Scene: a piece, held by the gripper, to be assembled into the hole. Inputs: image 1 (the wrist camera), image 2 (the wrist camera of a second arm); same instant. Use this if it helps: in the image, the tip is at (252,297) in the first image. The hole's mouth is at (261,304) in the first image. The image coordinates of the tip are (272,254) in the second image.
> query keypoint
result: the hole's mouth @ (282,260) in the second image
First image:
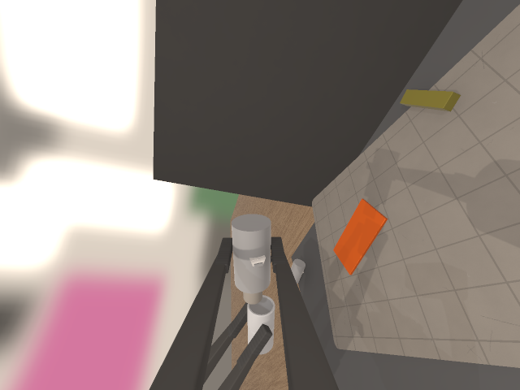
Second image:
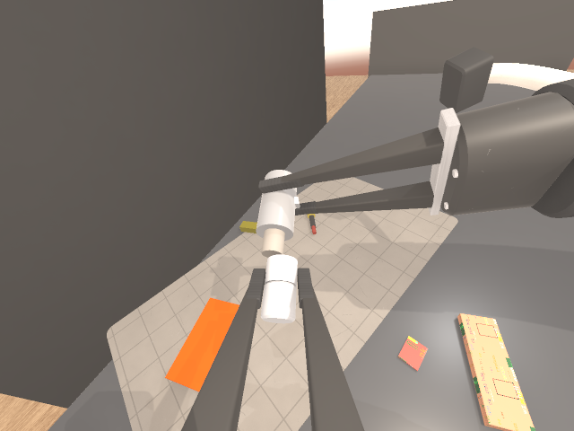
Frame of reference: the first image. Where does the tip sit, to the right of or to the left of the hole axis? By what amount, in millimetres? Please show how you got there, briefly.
Tip at (252,297), hole at (261,304)
Gap along the axis ≈ 2.4 mm
Pushed straight in, it lands at (252,299)
Its miss has a component of 8.4 px to the left
Scale that way ≈ 1.21 px/mm
Offset = 8.4 / 1.21 = 6.9 mm
Answer: left, 6.9 mm
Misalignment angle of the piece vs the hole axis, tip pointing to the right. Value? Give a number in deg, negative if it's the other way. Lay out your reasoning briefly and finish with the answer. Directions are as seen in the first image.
Tip at (252,297)
50 mm back along its center line: (251,245)
If it were straight, that would be at (253,243)
The difference has a component of 1.4 px to the left
At about 1.31 px/mm, that's 1.4 / 1.31 = 1.1 mm
Its back end leans asin(1.1 / 50) = 1° that way, so its tip points to the right
Answer: 1
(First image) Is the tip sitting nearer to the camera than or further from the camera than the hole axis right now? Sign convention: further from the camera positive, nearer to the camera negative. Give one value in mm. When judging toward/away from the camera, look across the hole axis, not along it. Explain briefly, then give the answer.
The first image: tip at (252,297), hole at (261,304)
The second image: tip at (272,254), hole at (282,260)
Let g be the gap along the axis, d the offset away from the first image's camera, and s the offset to the right in the first image
s ≈ -6.9 mm
In the first image it looks 5.5 mm out along the axis: 0.72 g + 0.7 d + 0.02 s = 5.5
In the second image it looks 3.7 mm out along the axis: 0.93 g - 0.16 d - 0.34 s = 3.7
Solving: g = 2.4 mm, d = 5.6 mm
Answer: 5.6
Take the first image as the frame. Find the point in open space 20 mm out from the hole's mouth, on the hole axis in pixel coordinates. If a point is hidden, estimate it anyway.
(261,284)
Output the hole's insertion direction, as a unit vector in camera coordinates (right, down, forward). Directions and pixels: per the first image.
[-0.01, 0.96, 0.29]
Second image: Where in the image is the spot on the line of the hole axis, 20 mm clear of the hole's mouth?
(284,236)
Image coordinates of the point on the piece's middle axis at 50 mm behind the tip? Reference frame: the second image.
(278,198)
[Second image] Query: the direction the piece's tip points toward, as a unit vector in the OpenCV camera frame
[-0.08, 0.85, -0.52]
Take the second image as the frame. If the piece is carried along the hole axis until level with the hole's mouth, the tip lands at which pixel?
(271,257)
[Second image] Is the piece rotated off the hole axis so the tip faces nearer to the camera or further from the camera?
further
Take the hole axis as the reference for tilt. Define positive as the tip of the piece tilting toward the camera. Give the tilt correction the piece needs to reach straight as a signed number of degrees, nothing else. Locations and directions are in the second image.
2
